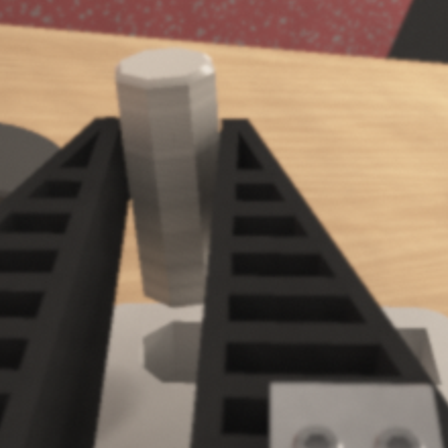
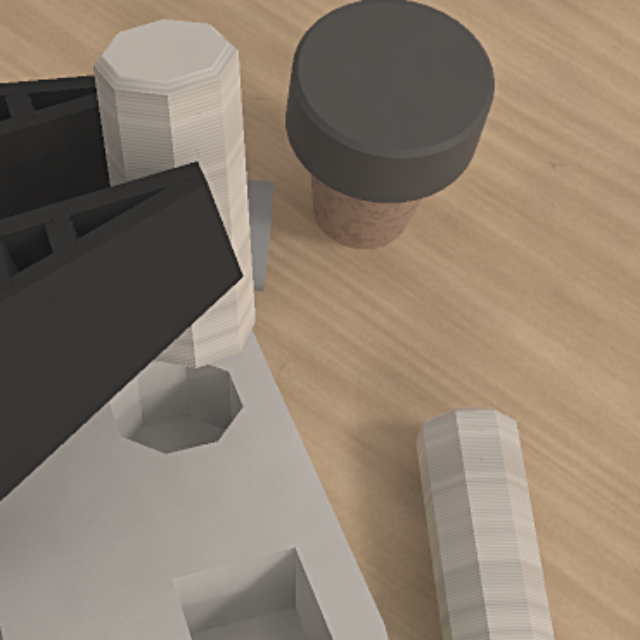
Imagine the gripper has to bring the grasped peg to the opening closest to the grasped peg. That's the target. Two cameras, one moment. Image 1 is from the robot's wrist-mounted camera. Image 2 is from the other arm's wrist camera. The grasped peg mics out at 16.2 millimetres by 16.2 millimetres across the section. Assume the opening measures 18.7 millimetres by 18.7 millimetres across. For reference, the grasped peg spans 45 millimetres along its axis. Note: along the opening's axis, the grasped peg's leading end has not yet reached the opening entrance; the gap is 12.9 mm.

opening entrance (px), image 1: (187,350)
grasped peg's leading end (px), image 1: (185,285)
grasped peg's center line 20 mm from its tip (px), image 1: (176,193)
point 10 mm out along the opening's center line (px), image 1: (185,309)
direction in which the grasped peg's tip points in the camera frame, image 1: [0.05, 0.87, 0.49]
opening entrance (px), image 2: (175,403)
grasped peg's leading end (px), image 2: (194,332)
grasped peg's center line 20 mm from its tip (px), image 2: (182,217)
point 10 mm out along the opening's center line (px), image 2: (170,354)
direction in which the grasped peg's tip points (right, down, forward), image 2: [0.09, 0.74, 0.67]
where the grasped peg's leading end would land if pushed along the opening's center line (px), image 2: (199,396)
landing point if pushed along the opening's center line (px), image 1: (188,338)
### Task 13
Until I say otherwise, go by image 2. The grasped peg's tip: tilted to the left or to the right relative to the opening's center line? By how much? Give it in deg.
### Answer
1° right
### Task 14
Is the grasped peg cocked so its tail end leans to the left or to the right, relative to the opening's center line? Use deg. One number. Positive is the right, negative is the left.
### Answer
-1
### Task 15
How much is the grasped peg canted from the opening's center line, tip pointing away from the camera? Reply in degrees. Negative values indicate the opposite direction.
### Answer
-3
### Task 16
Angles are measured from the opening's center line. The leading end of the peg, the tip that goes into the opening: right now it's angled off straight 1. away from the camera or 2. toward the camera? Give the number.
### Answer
2
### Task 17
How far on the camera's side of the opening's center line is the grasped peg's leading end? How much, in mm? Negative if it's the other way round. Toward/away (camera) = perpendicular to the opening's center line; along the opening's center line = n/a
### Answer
-1.0
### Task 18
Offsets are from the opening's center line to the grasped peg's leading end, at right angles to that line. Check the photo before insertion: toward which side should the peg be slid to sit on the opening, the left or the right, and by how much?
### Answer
The left, 3.6 mm
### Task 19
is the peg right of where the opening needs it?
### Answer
yes
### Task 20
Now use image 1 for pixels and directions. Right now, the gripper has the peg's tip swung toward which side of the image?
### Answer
Right
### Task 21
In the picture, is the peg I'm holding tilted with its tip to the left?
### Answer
No
